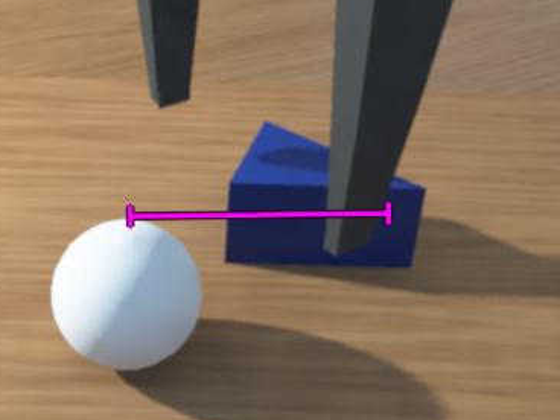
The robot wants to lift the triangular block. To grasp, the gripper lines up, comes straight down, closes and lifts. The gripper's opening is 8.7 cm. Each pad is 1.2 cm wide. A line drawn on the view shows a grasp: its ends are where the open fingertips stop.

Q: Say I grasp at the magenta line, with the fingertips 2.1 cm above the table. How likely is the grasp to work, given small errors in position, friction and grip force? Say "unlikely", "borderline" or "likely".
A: unlikely
